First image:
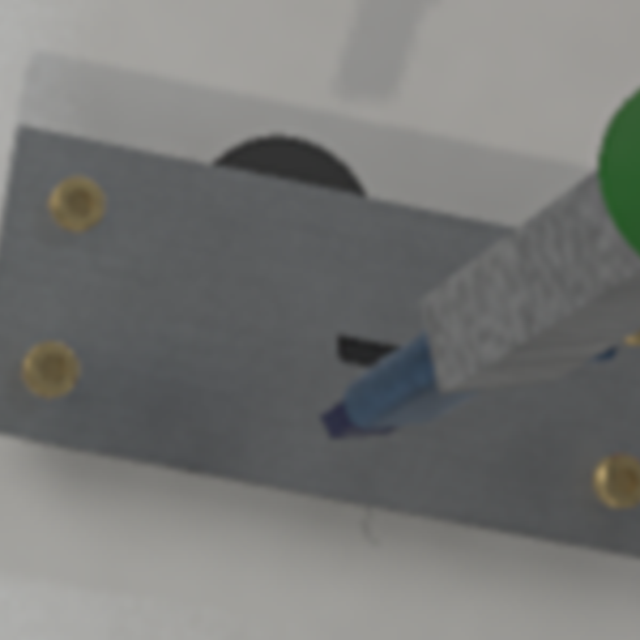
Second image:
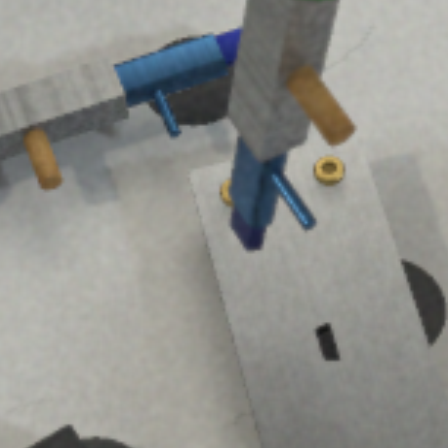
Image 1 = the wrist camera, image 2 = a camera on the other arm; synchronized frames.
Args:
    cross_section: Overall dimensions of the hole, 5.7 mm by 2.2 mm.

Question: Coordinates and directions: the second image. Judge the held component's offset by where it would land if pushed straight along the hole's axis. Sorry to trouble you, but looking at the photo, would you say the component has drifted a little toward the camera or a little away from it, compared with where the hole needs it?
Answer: away
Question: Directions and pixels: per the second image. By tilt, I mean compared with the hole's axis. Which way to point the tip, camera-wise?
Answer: Away from the camera.
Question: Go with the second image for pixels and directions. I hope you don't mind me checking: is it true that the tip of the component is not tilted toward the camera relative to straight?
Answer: No
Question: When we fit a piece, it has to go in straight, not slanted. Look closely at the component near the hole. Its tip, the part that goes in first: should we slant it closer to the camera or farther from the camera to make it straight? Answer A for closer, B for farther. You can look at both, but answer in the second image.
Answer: B
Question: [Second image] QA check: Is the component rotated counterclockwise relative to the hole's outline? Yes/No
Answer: Yes
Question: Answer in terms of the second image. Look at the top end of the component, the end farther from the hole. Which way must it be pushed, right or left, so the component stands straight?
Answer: Left
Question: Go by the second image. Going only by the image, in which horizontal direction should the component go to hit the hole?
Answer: Rightward
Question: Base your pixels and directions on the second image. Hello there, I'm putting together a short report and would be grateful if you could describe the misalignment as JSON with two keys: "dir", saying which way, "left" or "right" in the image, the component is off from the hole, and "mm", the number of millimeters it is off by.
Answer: {"dir": "left", "mm": 9.6}
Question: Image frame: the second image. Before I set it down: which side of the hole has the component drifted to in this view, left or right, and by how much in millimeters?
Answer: Left, 9.6 millimeters
